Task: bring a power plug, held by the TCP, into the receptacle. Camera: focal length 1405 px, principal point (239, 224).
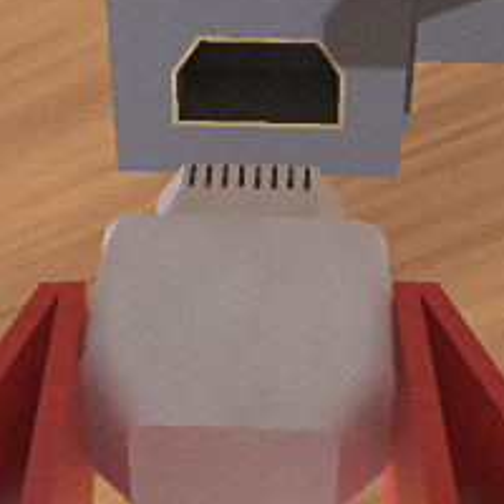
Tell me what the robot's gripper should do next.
It's lined up and straight, so slide it straight in.
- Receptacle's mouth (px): (258, 82)
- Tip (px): (250, 206)
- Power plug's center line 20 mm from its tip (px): (241, 347)
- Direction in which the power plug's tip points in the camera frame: [0.04, -0.60, 0.80]
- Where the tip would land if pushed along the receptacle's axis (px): (258, 83)
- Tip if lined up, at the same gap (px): (250, 205)
